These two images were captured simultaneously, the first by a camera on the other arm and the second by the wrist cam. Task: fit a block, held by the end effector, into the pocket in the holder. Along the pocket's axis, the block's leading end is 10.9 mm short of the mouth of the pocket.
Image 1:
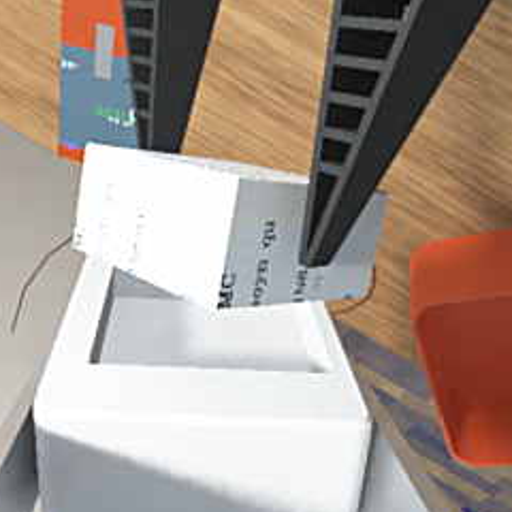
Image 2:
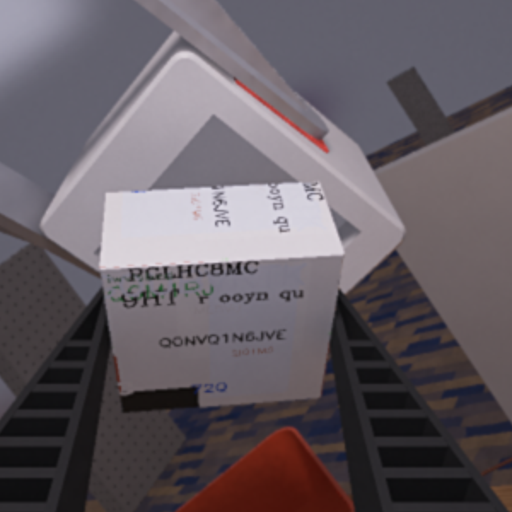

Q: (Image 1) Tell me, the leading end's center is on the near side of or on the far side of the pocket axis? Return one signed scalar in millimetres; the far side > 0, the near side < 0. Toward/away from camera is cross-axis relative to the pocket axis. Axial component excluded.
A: -2
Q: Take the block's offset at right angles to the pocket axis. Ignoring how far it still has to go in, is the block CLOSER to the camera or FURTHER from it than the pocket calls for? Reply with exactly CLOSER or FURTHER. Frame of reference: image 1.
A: CLOSER
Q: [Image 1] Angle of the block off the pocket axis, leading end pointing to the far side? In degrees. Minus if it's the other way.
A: -13
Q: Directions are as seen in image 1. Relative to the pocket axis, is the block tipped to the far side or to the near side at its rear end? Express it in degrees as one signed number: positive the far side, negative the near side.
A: 13
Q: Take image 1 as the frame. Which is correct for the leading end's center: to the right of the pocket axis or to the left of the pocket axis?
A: Right
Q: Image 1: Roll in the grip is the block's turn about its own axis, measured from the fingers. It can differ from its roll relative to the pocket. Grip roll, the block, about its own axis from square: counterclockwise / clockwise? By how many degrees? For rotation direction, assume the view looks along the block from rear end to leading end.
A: 0°
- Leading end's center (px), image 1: (217, 271)
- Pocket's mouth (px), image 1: (207, 309)
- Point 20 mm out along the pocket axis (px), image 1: (211, 229)
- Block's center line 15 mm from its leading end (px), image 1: (229, 205)
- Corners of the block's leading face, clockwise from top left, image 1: (73, 246), (220, 246), (366, 297), (214, 311)
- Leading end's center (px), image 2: (214, 263)
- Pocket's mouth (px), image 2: (226, 242)
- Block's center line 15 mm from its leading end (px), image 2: (219, 310)
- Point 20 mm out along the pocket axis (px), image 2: (226, 284)
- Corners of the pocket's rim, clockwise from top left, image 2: (213, 113), (361, 232), (237, 351), (93, 253)
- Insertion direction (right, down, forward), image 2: [0.00, -0.40, 0.92]
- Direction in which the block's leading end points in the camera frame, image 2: [-0.09, -0.60, 0.79]
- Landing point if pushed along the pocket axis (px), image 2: (214, 242)
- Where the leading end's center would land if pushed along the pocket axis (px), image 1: (215, 314)
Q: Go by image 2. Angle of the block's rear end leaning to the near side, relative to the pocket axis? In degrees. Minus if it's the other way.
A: -14
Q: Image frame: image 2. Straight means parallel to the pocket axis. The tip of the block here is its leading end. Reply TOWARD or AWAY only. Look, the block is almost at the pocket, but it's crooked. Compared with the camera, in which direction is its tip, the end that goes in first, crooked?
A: TOWARD
